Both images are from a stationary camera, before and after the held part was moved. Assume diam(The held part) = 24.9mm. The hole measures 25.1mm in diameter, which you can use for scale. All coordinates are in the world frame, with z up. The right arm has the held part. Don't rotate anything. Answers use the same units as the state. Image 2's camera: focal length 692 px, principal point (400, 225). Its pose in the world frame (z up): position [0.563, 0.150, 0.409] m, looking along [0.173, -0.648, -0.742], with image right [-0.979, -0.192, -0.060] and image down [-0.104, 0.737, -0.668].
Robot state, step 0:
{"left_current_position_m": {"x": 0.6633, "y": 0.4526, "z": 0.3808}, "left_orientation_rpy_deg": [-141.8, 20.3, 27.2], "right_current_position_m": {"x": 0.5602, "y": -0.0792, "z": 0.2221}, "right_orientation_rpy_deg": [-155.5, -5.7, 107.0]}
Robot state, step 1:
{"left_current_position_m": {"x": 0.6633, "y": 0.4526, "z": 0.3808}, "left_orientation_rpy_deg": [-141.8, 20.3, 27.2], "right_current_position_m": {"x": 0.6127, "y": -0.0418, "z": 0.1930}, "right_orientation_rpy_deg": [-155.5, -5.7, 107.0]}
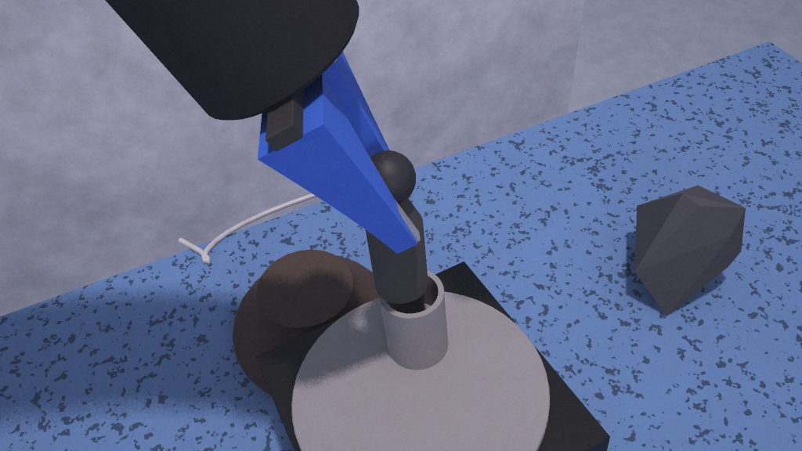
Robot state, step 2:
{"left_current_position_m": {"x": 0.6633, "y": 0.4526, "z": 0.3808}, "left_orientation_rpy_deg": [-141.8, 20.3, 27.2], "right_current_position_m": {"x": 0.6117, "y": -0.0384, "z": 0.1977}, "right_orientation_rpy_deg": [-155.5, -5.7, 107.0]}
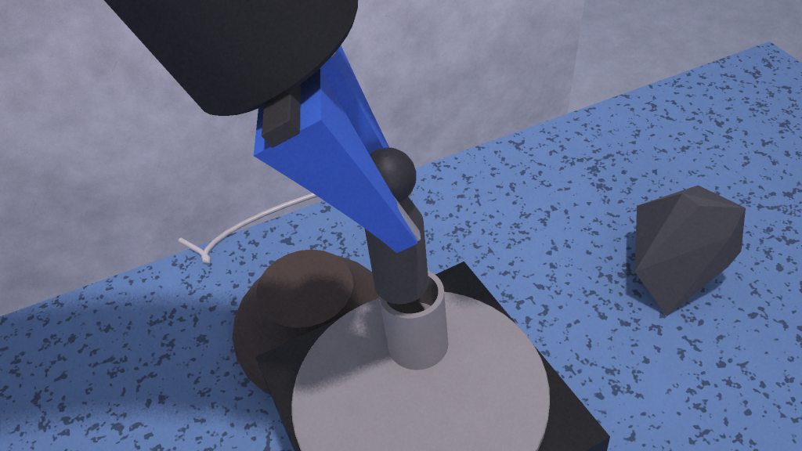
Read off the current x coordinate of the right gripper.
0.6117
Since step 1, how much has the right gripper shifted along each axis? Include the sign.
{"x": -0.0010, "y": 0.0034, "z": 0.0047}
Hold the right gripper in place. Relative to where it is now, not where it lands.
{"x": 0.0000, "y": 0.0000, "z": 0.0000}
